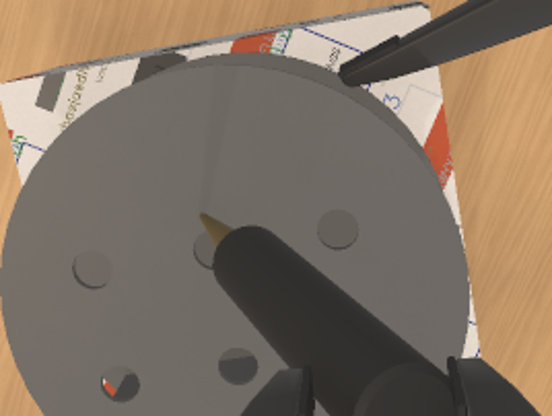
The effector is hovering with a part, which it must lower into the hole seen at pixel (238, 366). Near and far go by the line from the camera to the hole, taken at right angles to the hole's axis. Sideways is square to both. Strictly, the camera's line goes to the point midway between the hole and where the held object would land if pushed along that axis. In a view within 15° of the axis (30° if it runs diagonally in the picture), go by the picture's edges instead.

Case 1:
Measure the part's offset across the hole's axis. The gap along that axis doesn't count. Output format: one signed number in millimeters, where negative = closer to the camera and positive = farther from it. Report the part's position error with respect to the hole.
-31.1
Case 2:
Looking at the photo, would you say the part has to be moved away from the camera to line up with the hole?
Yes
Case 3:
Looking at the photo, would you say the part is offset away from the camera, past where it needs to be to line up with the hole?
No
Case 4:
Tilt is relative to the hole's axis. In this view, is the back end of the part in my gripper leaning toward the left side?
No
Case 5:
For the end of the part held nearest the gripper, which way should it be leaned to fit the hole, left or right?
left
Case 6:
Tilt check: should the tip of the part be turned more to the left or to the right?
right
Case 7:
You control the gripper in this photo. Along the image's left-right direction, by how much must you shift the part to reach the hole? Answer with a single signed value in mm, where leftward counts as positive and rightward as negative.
-21.9 mm
